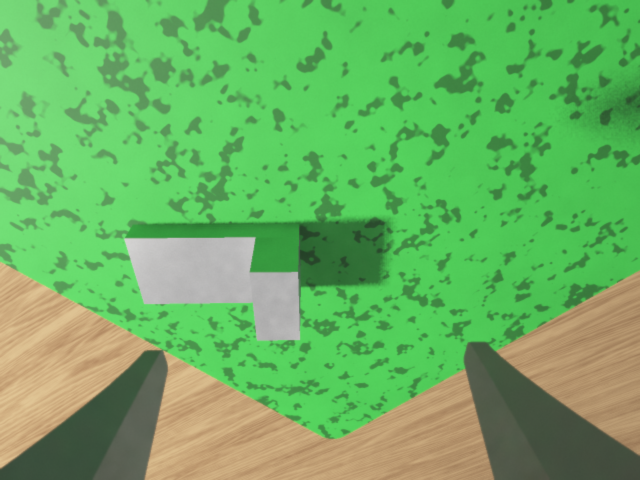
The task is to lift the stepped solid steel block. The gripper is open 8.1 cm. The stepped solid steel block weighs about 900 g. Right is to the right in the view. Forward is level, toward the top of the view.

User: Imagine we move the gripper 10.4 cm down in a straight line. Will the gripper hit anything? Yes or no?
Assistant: No
